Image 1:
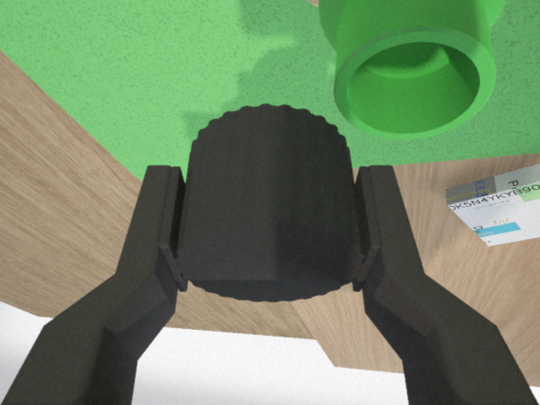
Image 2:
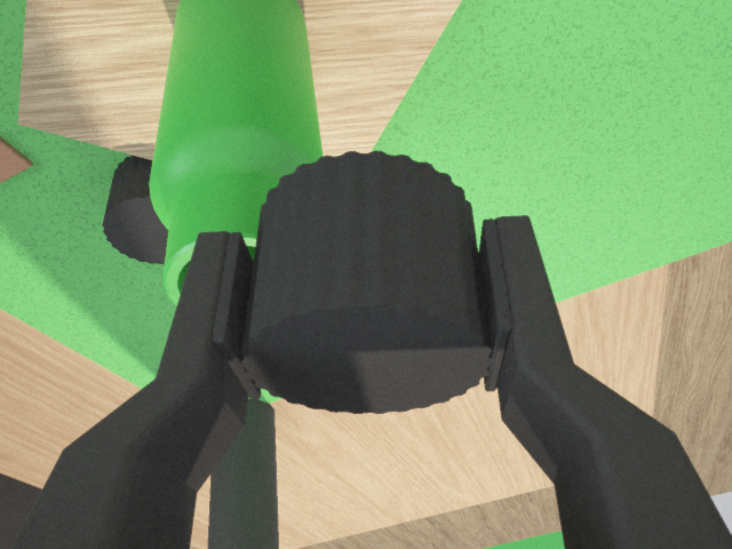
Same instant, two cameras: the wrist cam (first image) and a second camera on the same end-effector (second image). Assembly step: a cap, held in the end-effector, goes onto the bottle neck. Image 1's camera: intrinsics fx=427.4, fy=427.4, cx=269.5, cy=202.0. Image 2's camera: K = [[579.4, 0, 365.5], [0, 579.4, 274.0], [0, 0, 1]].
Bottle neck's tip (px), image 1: (410, 93)
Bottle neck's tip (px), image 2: (240, 286)
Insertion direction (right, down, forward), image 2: [-0.13, -0.76, 0.63]
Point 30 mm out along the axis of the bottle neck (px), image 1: (414, 216)
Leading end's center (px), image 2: (366, 228)
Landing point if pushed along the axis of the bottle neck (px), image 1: (274, 138)
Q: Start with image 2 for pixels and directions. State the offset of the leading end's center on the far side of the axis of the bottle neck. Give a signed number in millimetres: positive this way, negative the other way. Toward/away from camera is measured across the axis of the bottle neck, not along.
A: -24
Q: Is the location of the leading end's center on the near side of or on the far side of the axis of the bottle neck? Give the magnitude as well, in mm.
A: Near side, 24 mm
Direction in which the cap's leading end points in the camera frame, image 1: [0.00, -0.83, 0.56]
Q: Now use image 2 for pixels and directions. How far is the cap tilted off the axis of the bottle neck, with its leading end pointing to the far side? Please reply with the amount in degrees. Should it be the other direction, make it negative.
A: -6
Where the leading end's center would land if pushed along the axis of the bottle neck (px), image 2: (361, 199)
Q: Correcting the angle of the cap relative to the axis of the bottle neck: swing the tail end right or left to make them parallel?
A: Right
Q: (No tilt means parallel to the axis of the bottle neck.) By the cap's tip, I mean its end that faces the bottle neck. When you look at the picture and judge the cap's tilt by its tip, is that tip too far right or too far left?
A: The tip is too far right.
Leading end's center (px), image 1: (269, 163)
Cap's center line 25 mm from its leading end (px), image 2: (366, 347)
